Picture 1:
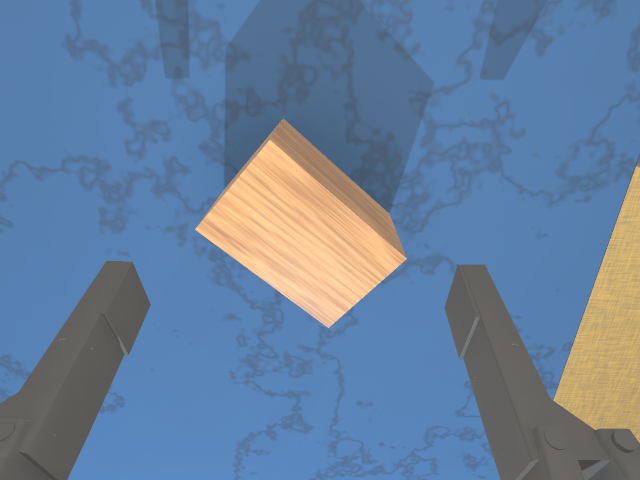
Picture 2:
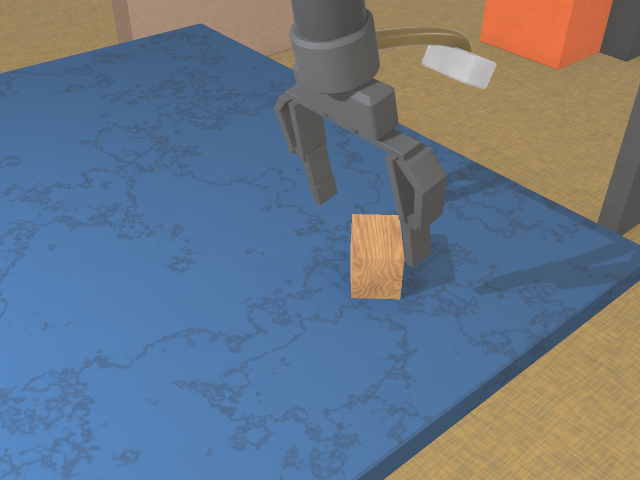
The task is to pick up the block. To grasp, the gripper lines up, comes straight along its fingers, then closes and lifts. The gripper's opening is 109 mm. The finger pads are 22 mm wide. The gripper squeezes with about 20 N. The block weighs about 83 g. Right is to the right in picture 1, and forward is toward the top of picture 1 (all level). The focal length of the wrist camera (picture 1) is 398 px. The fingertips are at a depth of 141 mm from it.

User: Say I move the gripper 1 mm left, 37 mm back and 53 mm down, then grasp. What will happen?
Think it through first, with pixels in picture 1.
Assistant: Open fingertips: [197, 290] and [409, 292]
Their height above the table: 8 mm
Way in: clear.
The fingers overlap it by 11 mm from their tips.
They meet a corner or a slope.
That's too steep for friction to hold.
Answer: It slips out as the fingers close.

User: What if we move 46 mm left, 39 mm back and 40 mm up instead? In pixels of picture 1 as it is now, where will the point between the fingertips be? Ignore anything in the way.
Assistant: [140, 463]

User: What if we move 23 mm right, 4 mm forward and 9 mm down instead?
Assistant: [359, 262]

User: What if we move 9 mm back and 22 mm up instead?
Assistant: [291, 345]

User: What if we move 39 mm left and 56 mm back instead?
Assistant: [206, 399]

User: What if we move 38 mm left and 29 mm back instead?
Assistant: [200, 349]

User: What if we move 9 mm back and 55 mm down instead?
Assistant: [304, 240]
